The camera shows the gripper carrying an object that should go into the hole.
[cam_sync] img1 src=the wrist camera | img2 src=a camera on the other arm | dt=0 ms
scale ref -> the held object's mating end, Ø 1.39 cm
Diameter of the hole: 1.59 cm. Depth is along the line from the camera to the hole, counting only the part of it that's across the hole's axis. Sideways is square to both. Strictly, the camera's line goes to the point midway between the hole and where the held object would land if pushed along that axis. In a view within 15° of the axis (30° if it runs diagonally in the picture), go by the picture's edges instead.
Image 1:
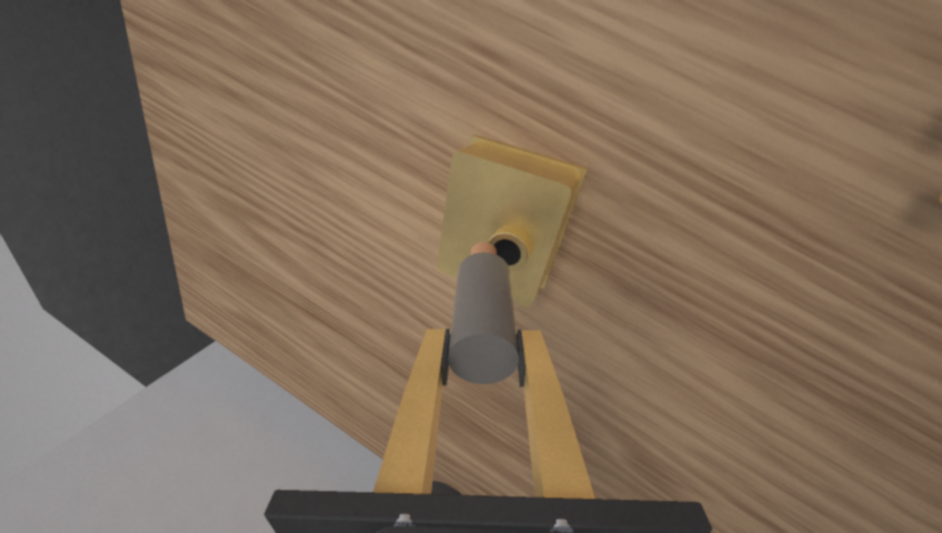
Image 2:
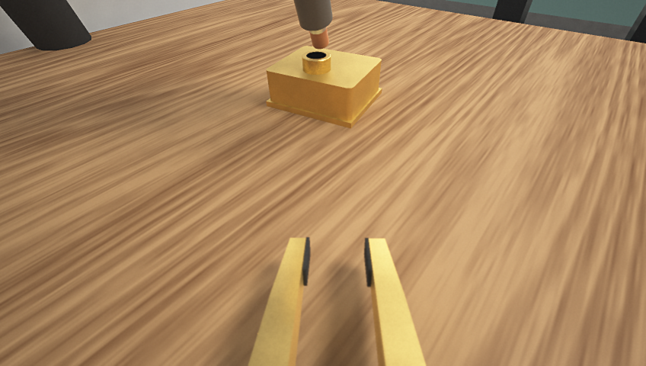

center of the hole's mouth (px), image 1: (506, 252)
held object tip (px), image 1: (483, 252)
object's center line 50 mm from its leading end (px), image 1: (483, 312)
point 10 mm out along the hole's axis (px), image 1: (500, 261)
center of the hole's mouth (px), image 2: (316, 55)
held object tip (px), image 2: (320, 43)
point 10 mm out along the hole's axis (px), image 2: (315, 42)
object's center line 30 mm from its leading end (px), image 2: (313, 8)
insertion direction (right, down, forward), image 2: [0.02, 0.74, 0.68]
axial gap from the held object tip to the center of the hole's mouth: 6 mm
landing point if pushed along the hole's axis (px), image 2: (320, 50)
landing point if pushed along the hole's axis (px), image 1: (487, 248)

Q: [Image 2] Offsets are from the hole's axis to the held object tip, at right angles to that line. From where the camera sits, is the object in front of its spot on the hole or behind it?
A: behind

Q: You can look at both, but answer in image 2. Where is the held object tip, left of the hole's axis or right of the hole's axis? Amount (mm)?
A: right, 4 mm

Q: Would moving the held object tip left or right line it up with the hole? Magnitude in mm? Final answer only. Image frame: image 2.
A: left, 4 mm

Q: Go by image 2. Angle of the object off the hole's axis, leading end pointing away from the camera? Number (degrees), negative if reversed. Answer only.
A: +20

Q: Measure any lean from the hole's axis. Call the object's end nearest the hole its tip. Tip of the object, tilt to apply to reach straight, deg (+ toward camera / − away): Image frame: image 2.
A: 20°

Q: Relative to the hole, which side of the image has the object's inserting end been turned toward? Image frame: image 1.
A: Left

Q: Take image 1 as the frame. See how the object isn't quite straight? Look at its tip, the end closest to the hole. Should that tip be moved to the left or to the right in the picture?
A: Right
